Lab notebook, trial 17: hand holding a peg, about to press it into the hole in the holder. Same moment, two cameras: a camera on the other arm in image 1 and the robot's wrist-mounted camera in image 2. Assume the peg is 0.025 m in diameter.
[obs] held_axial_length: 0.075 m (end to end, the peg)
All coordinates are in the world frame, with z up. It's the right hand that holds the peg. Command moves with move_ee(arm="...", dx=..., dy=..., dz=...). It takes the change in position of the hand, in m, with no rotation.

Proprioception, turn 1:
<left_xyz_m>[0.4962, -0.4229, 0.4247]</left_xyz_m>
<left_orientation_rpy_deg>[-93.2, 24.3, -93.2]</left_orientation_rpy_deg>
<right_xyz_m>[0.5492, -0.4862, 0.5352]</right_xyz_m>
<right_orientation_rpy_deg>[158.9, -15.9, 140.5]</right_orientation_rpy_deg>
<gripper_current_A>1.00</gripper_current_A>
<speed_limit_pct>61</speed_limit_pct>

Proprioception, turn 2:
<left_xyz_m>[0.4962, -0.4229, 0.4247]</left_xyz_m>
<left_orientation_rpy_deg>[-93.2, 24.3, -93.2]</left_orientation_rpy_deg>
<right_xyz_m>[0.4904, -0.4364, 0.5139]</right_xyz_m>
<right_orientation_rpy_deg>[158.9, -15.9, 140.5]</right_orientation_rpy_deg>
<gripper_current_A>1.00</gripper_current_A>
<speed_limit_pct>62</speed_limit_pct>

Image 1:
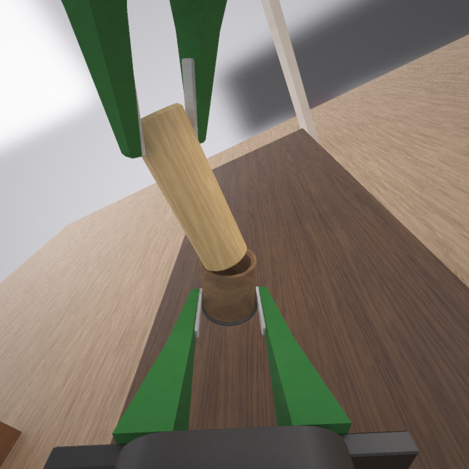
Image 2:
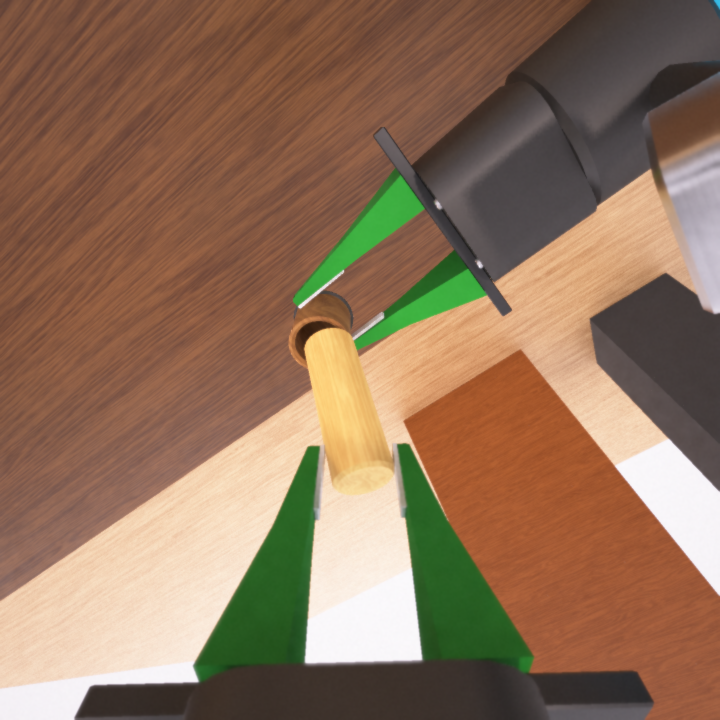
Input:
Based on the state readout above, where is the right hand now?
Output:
[0.4904, -0.4364, 0.5139]
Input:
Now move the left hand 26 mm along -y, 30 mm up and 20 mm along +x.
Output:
move_ee(arm="left", dx=0.0200, dy=-0.0260, dz=0.0300)
